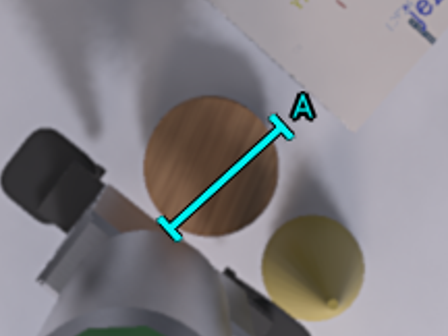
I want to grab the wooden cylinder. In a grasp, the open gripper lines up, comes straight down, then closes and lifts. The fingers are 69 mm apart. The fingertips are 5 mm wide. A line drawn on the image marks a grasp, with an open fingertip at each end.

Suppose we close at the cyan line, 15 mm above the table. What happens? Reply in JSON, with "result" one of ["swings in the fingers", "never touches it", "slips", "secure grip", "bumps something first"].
{"result": "secure grip"}
